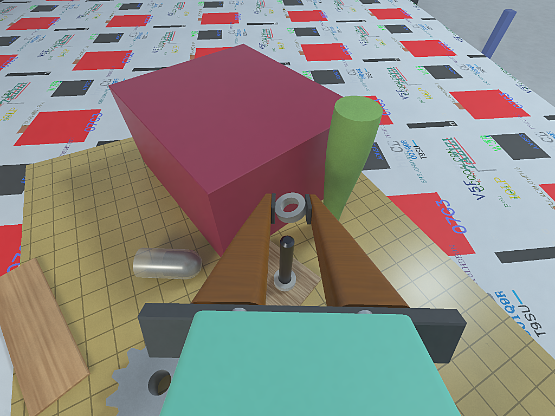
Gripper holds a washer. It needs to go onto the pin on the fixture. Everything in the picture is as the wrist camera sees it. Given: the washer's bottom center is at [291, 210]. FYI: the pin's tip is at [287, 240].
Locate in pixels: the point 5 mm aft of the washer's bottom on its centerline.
[289, 205]
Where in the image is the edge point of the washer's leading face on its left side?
[276, 212]
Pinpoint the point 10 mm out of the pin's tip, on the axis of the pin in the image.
[288, 231]
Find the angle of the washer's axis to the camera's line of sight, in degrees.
40
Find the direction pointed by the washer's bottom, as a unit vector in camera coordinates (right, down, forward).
[0.27, 0.61, 0.75]
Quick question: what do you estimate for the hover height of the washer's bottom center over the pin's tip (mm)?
27
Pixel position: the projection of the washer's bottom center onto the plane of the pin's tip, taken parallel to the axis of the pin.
[289, 237]
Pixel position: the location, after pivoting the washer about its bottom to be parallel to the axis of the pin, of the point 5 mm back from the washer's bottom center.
[292, 205]
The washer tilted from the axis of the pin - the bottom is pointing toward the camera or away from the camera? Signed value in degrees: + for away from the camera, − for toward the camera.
2
